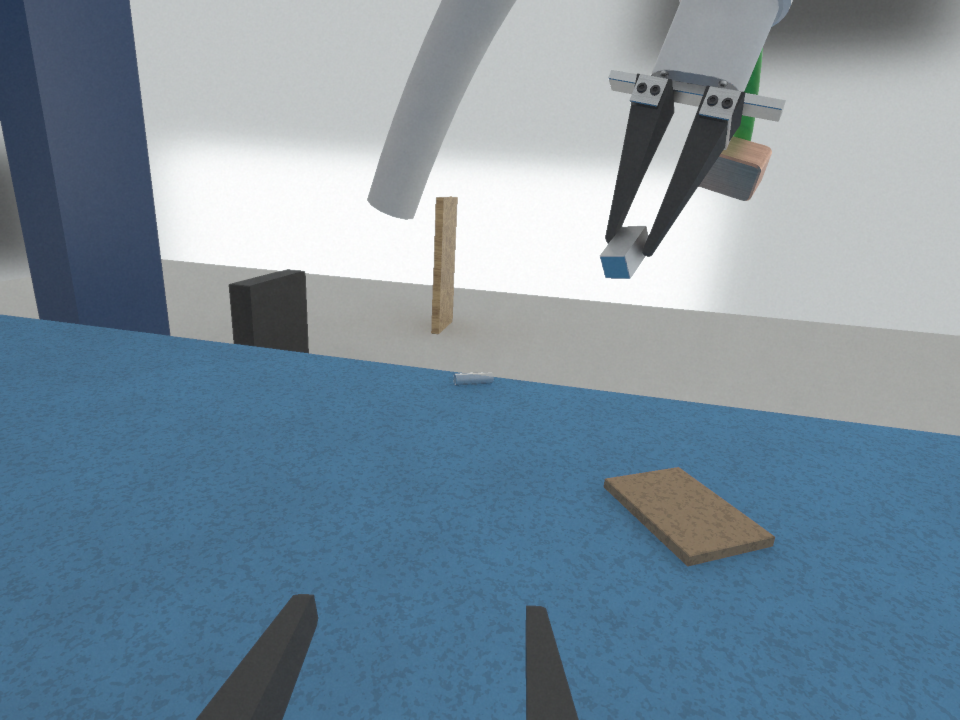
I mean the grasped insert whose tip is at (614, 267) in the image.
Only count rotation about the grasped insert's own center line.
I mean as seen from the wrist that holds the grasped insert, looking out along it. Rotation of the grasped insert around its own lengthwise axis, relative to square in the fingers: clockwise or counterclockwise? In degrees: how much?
clockwise, 22 deg

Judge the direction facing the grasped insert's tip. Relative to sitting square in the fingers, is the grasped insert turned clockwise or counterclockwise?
counterclockwise

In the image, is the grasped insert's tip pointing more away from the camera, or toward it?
toward
